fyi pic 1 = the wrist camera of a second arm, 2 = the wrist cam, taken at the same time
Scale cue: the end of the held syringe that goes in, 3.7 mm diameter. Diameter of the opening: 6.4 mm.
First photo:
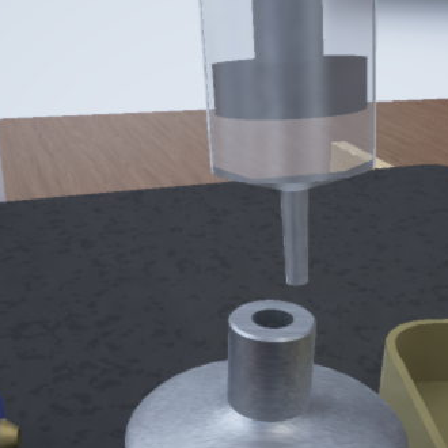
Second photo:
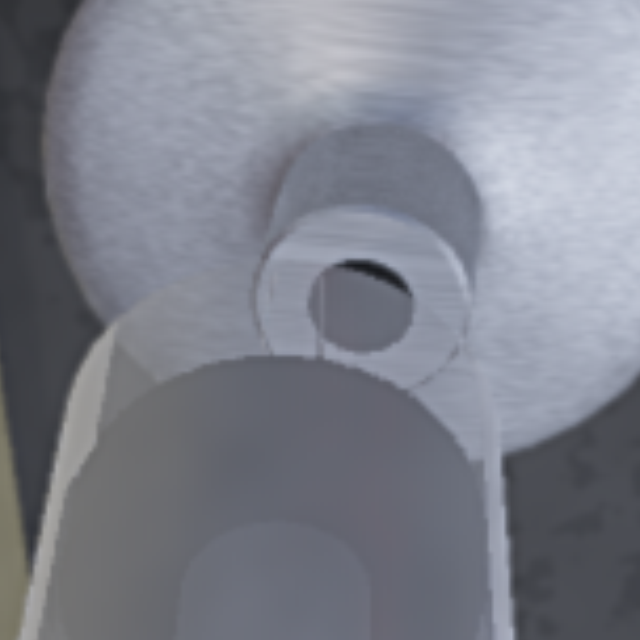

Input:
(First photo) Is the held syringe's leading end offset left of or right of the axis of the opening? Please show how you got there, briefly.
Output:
Tip at x=297, y=281, opening at x=272, y=318
Gap along the axis ≈ 8.5 mm
Pushed straight in, it lands at x=293, y=335
Its miss has a component of 22.1 px right
Scale that way ≈ 6.74 px/mm
Offset = 22.1 / 6.74 = 3.3 mm
=> right

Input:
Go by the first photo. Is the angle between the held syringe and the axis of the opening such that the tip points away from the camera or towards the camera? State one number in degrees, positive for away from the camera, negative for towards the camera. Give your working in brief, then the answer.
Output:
If it were straight, the held syringe would be seen about 66° from end-on
It's seen about 70° from end-on
Its tail end leans 70 - 66 = 4° away from the camera, so its tip points towards the camera
=> -4

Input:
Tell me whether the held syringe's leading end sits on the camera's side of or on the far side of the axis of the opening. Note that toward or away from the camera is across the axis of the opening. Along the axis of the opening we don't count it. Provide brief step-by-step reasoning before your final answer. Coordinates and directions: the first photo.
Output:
The first photo: tip at x=297, y=281, opening at x=272, y=318
The second photo: tip at x=296, y=285, opening at x=361, y=306
Let g be the gap along the axis, d the offset away from the first photo's camera, and s the offset to the right in the first photo
s ≈ 3.3 mm
In the first photo it looks 5.3 mm out along the axis: 0.89 g + 0.46 d - 0.01 s = 5.3
In the second photo it looks -0.4 mm out along the axis: 0.43 g + 0.9 d + 0.1 s = -0.4
Solving: g = 8.5 mm, d = -4.9 mm
=> camera's side

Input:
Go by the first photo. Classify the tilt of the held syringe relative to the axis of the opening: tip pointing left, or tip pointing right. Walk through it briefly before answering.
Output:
Tip at x=297, y=281
30 mm back along its center line: x=289, y=56
If it were straight, that would be at x=310, y=58
The difference has a component of 21.6 px left
At about 8.09 px/mm, that's 21.6 / 8.09 = 2.7 mm
Its tail end leans asin(2.7 / 30) = 5° that way, so its tip points right
=> right
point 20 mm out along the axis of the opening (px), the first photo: x=278, y=191
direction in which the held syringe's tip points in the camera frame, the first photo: [0.05, 0.93, 0.37]
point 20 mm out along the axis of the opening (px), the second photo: x=326, y=462
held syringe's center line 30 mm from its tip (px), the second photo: x=275, y=602
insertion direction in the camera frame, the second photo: [-0.11, -0.44, 0.89]
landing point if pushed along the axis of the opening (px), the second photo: x=312, y=227
